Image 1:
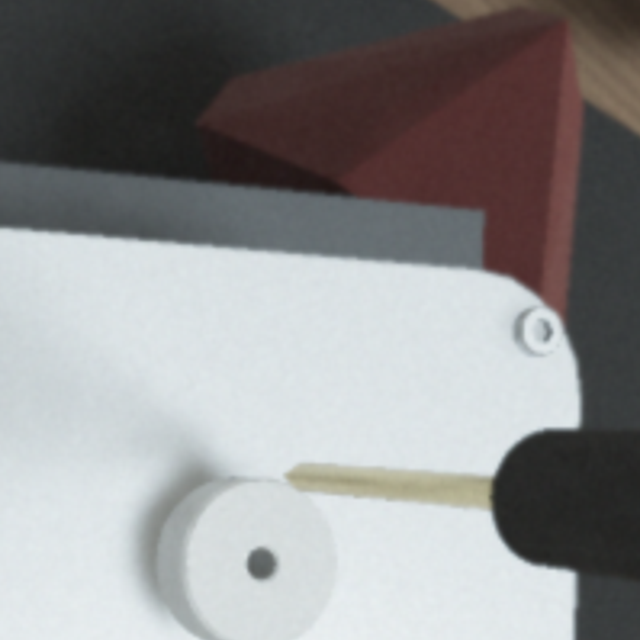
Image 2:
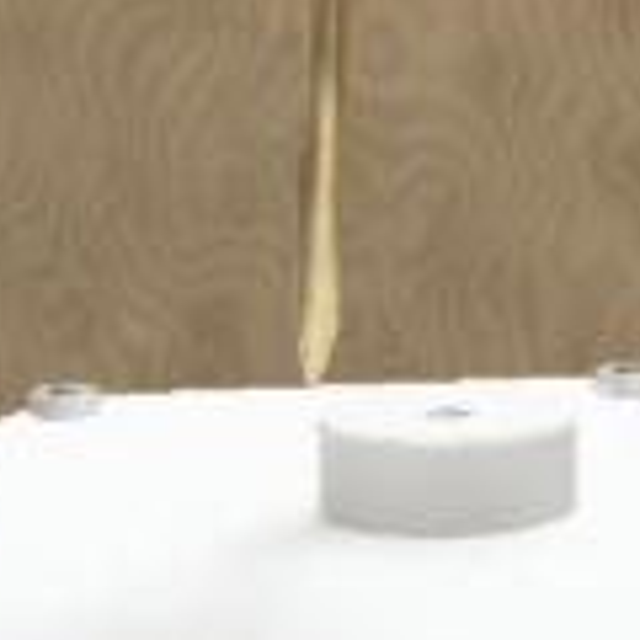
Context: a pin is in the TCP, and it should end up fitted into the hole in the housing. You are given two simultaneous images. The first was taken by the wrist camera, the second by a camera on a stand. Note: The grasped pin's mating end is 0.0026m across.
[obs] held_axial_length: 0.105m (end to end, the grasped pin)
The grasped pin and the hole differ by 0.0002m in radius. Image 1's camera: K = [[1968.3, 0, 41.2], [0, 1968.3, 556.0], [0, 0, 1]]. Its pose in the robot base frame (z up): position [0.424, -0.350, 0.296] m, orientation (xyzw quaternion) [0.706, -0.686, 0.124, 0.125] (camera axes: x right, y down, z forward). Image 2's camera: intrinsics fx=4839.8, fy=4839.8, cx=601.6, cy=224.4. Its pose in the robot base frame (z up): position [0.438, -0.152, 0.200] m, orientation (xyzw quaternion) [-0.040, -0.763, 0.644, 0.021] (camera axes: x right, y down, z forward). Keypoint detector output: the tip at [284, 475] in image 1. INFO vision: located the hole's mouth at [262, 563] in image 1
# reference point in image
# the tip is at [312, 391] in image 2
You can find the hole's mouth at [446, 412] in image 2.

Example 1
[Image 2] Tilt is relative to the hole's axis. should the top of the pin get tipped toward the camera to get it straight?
no

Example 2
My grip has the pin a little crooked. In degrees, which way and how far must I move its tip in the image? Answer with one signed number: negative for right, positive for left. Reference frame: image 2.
-4.1°

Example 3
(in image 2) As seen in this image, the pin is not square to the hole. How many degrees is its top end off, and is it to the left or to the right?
4.1 degrees, to the right

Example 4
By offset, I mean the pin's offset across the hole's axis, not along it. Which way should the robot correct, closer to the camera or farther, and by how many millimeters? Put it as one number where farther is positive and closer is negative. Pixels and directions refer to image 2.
-1.0 mm

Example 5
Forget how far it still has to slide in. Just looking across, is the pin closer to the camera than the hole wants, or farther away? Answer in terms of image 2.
farther away

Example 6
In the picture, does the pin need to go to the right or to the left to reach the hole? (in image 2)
It needs to go to the right.
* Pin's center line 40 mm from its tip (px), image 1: [536, 496]
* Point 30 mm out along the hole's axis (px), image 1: [448, 568]
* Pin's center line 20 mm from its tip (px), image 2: [326, 52]
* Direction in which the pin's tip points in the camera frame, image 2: [-0.05, 0.98, 0.20]
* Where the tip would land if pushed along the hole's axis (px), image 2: [312, 413]
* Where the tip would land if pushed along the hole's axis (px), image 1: [277, 475]

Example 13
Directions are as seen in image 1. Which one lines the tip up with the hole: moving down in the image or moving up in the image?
Down

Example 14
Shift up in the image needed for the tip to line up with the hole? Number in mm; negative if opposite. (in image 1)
-7.6
